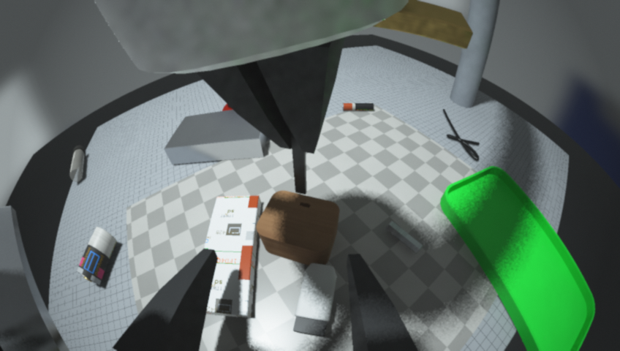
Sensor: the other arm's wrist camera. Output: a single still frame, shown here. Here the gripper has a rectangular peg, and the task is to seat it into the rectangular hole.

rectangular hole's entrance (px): (304, 204)
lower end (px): (301, 192)
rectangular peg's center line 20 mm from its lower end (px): (299, 171)
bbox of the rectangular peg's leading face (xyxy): [295, 189, 306, 195]
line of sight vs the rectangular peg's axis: 39.4 degrees
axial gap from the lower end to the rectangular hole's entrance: 10.9 mm
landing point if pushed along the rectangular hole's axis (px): (302, 202)
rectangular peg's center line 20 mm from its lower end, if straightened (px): (299, 171)
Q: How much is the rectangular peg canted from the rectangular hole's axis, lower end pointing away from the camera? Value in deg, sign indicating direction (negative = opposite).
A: 0.7
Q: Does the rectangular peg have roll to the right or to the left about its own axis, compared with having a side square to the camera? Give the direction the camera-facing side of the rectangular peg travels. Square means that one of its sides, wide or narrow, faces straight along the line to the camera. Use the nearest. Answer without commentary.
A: left
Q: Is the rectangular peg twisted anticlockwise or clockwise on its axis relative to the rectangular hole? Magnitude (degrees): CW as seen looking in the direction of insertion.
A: Hard to tell from this view: somewhere between 6.0 degrees clockwise and 23.0 degrees anticlockwise. I'd look again from closer, or from another side.
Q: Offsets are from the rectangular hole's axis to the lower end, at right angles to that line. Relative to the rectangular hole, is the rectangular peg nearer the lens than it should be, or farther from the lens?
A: Farther
